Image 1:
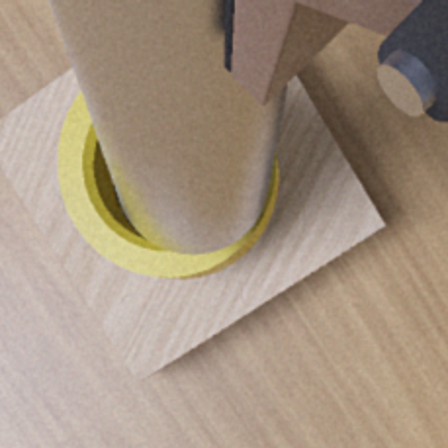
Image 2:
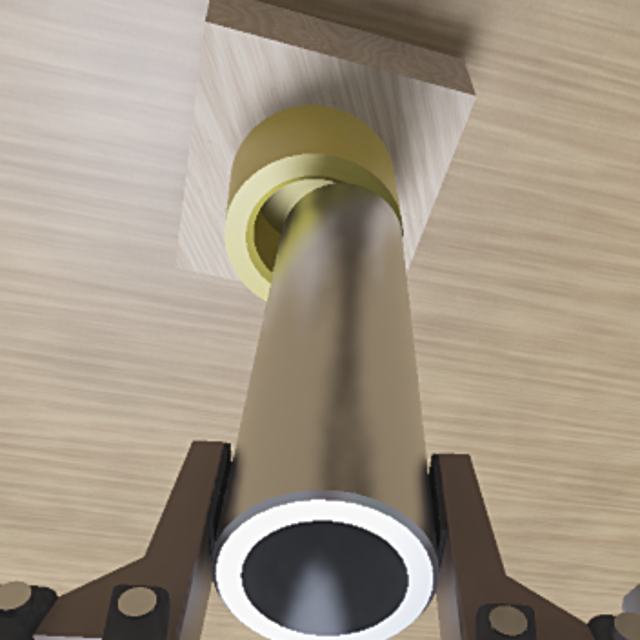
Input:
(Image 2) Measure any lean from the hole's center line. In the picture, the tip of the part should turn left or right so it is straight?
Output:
left

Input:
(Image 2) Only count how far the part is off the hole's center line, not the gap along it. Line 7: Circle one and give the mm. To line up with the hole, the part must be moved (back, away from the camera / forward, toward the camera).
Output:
Back, away from the camera, 1.3 mm

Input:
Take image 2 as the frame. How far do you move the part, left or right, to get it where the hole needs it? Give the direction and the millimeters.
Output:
7.3 mm left

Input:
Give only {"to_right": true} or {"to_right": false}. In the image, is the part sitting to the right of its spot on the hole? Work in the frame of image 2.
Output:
{"to_right": true}

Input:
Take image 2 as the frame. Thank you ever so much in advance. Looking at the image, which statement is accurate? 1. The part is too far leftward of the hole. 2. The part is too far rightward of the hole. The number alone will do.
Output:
2

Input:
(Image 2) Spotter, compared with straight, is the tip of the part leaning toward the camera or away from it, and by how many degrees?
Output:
Away from the camera, 11°
